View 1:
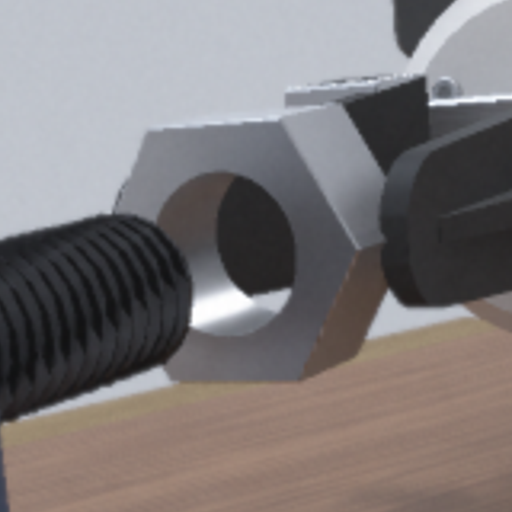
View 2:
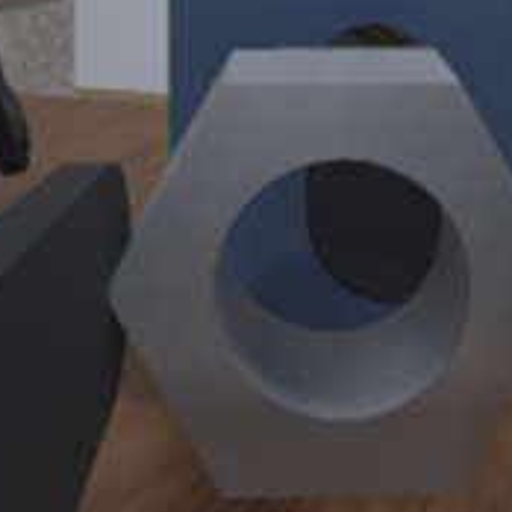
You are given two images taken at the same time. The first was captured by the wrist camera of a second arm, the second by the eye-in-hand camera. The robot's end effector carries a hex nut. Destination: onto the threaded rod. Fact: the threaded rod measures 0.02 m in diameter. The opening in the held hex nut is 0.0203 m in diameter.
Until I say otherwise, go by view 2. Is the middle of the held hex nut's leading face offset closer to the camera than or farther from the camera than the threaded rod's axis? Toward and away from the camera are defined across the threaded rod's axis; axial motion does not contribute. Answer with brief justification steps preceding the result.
View 2: leading end at (333, 222), threaded rod at (400, 212)
View 1: leading end at (222, 255), threaded rod at (129, 291)
Let g be the gap along the axis, d the offset away from view 2's camera, and s the offset to the right in view 2
s ≈ -6.5 mm
In view 2 it looks -0.4 mm out along the axis: 0.29 g + 0.95 d + 0.09 s = -0.4
In view 1 it looks 12.3 mm out along the axis: 0.56 g - 0.28 d - 0.78 s = 12.3
Solving: g = 11.3 mm, d = -3.3 mm
=> Closer
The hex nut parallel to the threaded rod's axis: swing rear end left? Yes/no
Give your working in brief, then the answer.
Leading end at (333, 222)
10 mm back along its center line: (338, 258)
If it were straight, that would be at (334, 258)
The difference has a component of 4.3 px right
At about 11.87 px/mm, that's 4.3 / 11.87 = 0.4 mm
Its rear end leans asin(0.4 / 10) = 2° that way, so its leading end points left
=> Yes
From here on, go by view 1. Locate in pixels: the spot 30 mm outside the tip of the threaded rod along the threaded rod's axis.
(250, 254)
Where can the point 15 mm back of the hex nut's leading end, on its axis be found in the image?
(277, 237)
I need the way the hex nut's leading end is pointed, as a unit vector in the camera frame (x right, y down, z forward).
[-0.55, 0.31, -0.78]
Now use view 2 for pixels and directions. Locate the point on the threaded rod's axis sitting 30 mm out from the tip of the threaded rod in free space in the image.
(424, 330)
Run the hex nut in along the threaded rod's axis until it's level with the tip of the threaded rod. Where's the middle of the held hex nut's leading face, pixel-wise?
(333, 188)
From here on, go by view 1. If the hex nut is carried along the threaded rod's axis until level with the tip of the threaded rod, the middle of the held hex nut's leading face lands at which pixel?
(175, 269)
